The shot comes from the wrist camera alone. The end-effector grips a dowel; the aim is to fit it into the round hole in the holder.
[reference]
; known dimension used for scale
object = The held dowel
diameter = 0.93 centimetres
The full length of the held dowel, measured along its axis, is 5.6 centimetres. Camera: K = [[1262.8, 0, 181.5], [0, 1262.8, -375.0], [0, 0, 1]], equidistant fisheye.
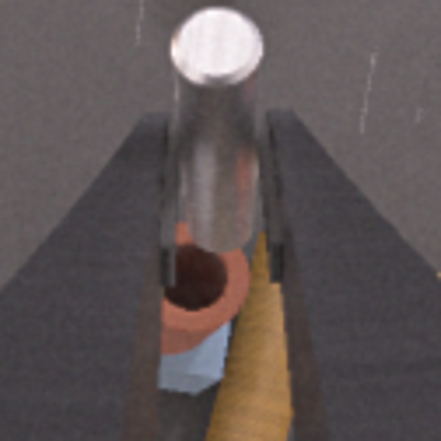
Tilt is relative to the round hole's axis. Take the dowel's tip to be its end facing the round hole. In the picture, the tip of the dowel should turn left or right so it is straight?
left
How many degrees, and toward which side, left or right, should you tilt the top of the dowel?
11 degrees, right
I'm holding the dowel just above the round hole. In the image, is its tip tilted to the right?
Yes
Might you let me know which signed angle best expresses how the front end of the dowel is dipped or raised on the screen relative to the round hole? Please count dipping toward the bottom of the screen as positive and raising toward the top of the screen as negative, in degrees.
+6°
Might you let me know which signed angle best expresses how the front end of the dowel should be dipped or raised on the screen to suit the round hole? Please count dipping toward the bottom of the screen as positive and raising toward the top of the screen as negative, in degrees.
-6°
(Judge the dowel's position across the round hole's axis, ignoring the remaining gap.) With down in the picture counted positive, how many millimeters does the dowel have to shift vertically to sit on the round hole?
2.1 mm
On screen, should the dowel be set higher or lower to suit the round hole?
lower
